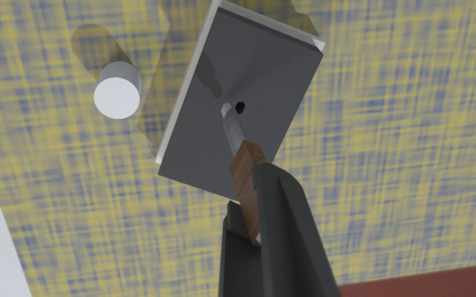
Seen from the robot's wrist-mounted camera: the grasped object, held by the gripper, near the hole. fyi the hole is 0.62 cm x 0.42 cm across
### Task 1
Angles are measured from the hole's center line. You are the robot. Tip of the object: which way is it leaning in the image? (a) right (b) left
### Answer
b

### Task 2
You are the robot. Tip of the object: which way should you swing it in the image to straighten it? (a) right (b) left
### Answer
a

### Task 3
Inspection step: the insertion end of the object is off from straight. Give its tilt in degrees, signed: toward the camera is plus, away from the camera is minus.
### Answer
6.0°

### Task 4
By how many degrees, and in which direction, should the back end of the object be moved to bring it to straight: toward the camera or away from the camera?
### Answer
6.0°, toward the camera

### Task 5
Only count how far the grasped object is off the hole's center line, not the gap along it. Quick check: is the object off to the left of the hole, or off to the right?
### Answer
It's off to the left.

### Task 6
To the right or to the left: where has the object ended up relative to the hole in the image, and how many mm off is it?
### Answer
To the left, 6.2 mm

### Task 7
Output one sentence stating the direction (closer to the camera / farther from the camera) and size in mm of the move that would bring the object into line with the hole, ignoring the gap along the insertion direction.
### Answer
Move it 2.2 mm farther from the camera.

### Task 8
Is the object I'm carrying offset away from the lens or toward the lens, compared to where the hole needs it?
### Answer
It's offset toward the lens.
